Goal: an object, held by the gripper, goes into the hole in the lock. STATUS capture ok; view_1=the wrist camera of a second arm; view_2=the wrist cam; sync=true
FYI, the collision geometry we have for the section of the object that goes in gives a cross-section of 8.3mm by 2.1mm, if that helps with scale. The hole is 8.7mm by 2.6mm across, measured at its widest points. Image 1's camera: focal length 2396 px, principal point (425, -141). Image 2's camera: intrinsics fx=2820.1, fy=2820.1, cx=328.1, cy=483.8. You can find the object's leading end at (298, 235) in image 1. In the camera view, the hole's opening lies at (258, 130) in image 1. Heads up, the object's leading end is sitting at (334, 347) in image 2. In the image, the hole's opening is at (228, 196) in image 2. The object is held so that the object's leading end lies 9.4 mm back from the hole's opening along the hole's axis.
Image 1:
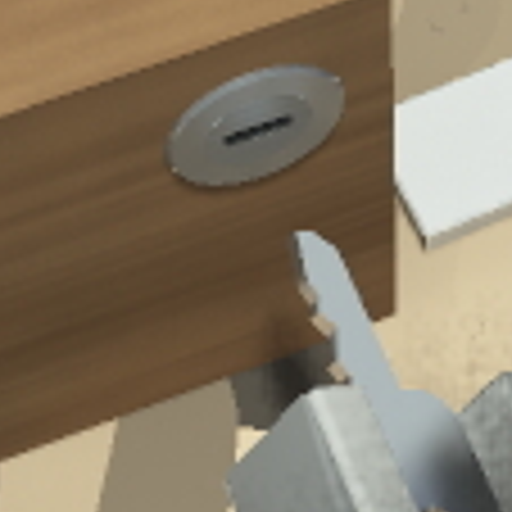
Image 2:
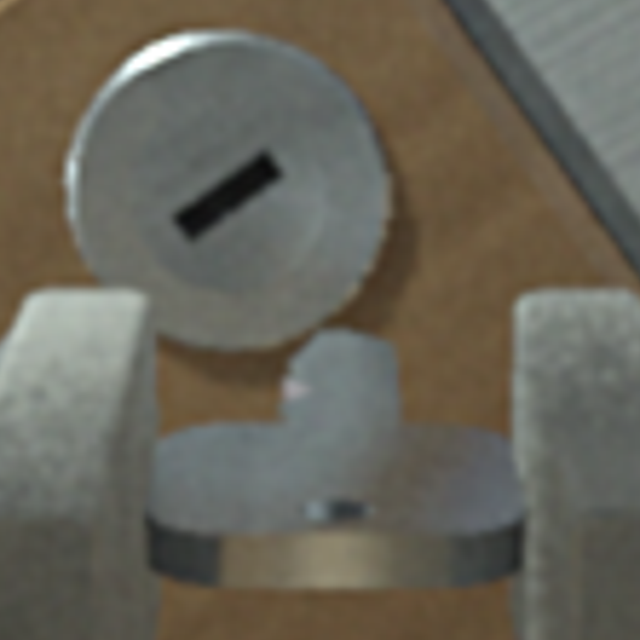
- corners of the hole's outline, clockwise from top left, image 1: (224, 136), (290, 113), (291, 124), (225, 147)
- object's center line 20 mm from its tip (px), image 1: (359, 371)
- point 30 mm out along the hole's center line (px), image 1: (345, 334)
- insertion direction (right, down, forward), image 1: [-0.38, -0.73, 0.56]
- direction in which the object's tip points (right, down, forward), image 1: [-0.40, -0.75, 0.53]
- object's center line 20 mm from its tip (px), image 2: (335, 429)
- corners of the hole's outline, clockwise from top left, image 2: (169, 216), (266, 147), (287, 176), (190, 245)
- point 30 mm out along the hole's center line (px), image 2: (195, 290)
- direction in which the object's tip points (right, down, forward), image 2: [0.00, -0.30, 0.95]
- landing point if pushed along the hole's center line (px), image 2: (338, 316)
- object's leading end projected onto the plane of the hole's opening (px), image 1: (272, 174)
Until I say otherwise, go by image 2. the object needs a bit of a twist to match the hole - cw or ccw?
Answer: ccw
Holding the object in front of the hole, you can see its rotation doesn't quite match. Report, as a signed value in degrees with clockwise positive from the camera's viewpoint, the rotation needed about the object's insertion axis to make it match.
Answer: -36 degrees
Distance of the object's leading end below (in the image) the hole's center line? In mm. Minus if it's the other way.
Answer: 9
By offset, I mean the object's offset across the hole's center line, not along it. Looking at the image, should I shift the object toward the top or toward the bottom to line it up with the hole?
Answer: Shift it toward the top of the image.
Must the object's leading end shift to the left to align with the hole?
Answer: yes
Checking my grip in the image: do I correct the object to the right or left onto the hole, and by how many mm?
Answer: Left, 8 mm
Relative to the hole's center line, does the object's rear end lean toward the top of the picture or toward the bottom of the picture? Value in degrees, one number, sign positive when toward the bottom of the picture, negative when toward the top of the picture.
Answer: 1
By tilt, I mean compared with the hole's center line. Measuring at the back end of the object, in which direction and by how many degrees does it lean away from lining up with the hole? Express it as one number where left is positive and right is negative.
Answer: -2°
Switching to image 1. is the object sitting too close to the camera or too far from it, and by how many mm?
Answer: too far from the camera, 12 mm
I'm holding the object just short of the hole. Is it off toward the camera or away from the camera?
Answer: It's off away from the camera.
